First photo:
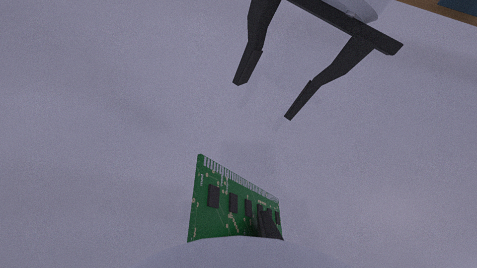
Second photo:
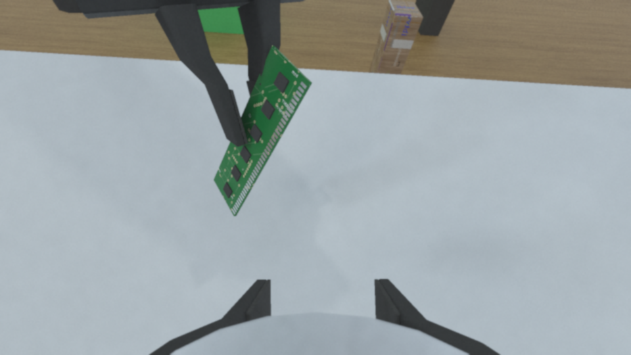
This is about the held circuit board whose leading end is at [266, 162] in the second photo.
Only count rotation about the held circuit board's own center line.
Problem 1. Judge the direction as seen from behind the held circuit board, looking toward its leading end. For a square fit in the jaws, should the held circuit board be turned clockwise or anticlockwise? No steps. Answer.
clockwise
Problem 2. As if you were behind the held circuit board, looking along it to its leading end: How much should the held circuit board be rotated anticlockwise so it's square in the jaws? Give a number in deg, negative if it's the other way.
-27
